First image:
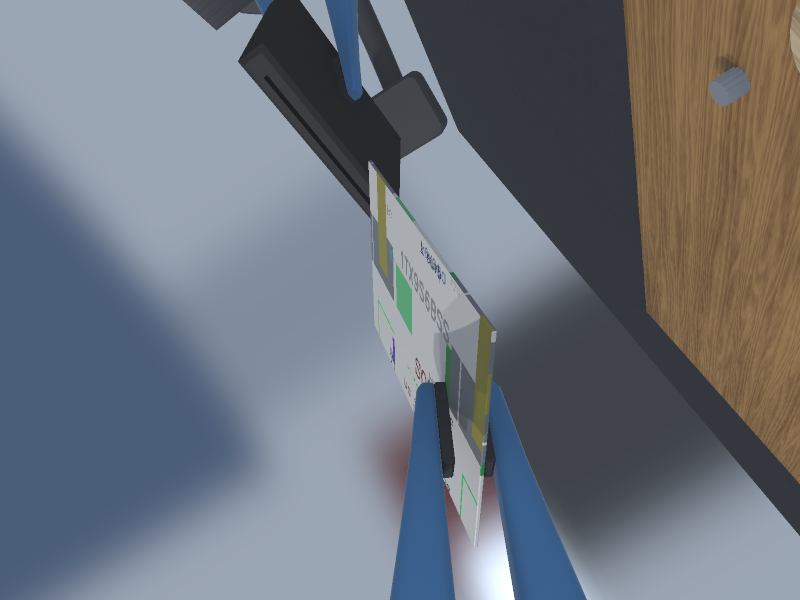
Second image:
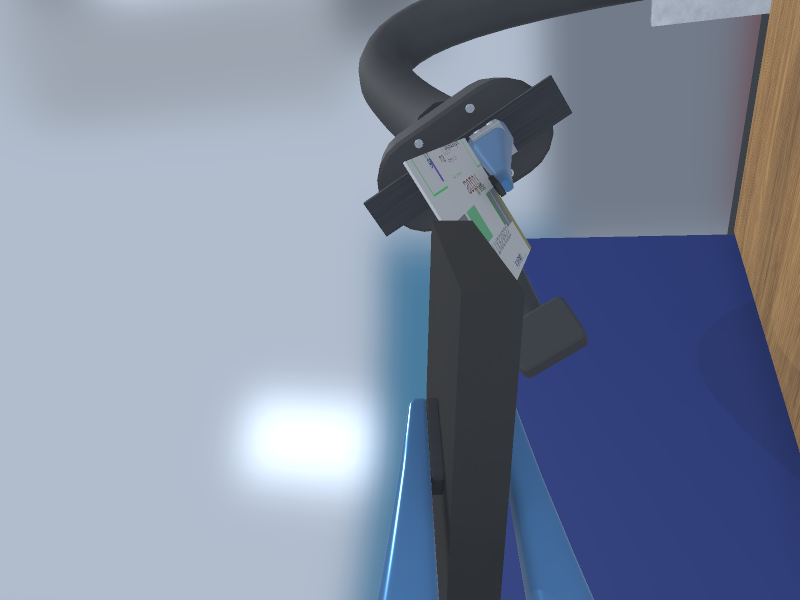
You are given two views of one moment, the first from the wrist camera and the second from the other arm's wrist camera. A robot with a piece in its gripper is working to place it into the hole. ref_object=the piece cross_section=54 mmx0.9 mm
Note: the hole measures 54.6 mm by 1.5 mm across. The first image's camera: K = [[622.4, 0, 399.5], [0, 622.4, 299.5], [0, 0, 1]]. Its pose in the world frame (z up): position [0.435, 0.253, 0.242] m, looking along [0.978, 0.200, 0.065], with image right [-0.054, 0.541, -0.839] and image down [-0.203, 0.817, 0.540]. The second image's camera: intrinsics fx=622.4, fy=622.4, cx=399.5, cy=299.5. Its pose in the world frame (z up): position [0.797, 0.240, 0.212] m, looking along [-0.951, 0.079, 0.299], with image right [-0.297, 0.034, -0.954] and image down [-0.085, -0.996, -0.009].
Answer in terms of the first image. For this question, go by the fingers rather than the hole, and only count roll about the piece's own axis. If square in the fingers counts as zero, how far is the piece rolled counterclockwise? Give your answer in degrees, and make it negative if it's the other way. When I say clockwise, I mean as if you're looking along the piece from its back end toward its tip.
1
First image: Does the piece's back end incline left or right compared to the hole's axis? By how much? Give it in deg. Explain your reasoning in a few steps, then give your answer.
Tip at (372, 248)
50 mm back along its center line: (424, 343)
If it were straight, that would be at (363, 375)
The difference has a component of 53.3 px right
At about 4.26 px/mm, that's 53.3 / 4.26 = 12.5 mm
Its back end leans asin(12.5 / 50) = 14° that way, so its tip points left
So: Right, 14 deg
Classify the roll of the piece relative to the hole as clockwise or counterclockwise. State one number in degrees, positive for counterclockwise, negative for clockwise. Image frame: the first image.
-35
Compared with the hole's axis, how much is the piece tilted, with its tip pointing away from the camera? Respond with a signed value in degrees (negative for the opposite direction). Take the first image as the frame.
12
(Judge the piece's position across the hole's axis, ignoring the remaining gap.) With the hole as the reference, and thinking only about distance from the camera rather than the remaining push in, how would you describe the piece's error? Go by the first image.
Further from the camera than the target
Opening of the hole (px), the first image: (323, 146)
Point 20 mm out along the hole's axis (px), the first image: (316, 178)
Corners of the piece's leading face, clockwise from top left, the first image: (368, 165), (371, 165), (376, 320), (374, 320)
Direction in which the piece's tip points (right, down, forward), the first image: [-0.27, -0.50, 0.82]
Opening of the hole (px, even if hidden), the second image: (444, 355)
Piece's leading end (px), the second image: (452, 240)
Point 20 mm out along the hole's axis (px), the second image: (437, 327)
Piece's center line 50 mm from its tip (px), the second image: (482, 209)
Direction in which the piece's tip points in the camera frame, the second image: [-0.30, 0.32, -0.90]
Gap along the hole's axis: 32.9 mm
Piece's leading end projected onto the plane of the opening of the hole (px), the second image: (467, 270)
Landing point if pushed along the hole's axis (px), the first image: (377, 190)
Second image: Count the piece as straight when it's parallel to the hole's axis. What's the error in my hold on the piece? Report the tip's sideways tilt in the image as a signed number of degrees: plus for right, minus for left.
-18°
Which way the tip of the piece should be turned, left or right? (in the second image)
It should be turned to the right.
